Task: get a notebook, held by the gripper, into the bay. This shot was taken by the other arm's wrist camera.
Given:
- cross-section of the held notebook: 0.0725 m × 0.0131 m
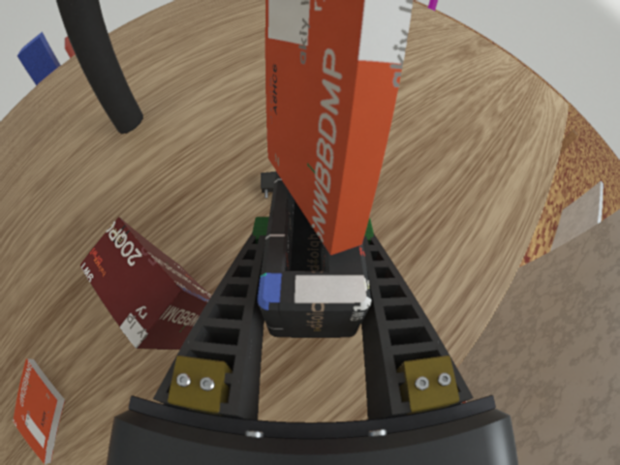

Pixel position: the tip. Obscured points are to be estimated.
(306, 194)
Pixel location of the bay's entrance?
(306, 201)
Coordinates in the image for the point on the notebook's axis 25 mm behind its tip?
(308, 144)
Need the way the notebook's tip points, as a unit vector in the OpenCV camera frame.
[-0.05, 0.71, 0.70]
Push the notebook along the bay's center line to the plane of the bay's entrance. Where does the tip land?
(305, 201)
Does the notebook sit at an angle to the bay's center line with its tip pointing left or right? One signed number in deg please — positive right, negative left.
-2
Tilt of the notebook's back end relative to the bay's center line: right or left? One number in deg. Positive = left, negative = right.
-2
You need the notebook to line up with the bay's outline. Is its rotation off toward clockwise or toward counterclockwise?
It's off toward counterclockwise.
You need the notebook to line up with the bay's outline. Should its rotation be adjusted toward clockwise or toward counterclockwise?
It should be adjusted toward clockwise.
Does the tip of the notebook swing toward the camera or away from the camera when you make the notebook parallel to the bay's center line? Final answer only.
Away
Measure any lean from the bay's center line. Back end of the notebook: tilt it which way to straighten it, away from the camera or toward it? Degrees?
Toward the camera, 3°
